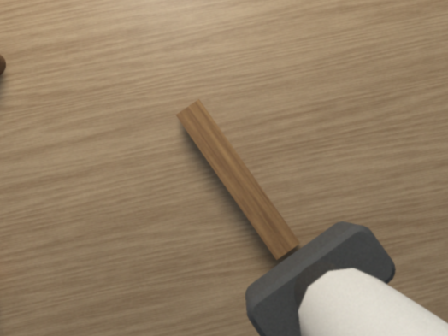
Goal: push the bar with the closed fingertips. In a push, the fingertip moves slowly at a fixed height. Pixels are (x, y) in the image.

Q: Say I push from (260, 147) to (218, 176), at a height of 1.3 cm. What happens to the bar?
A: It slides, and turns counterclockwise by about 25° (seen from above).
